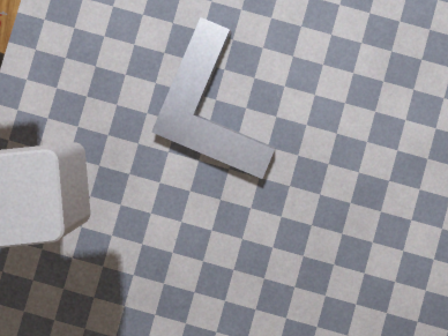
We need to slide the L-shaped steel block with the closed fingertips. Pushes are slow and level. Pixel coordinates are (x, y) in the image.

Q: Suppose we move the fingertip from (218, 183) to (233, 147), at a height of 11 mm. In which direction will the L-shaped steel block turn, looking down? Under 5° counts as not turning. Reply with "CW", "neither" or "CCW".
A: CCW
